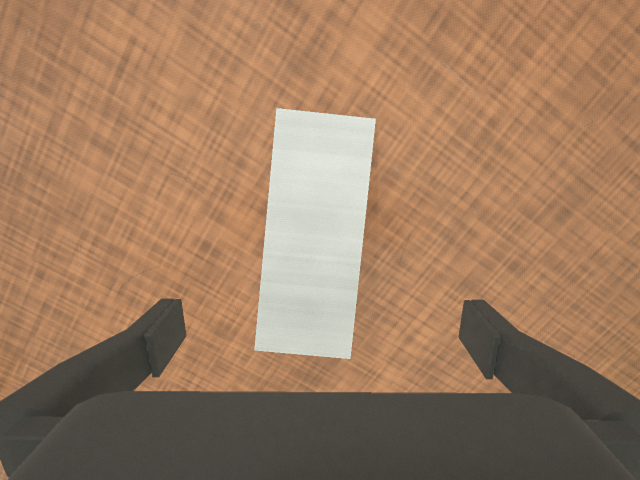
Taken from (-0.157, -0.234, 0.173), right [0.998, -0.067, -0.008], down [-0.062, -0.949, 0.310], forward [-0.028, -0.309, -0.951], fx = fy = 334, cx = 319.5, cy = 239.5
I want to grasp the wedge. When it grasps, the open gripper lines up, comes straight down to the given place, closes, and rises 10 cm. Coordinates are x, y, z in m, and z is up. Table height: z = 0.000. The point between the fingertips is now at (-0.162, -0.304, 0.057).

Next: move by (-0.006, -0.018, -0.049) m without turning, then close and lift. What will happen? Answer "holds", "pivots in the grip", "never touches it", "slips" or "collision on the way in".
holds

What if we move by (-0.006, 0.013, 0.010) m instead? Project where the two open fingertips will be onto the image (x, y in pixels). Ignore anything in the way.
(148, 301) and (456, 302)

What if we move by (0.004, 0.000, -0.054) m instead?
(230, 264) and (428, 265)

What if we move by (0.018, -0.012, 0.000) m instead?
(234, 341) and (504, 343)

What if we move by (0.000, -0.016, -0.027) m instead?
(212, 316) and (436, 317)
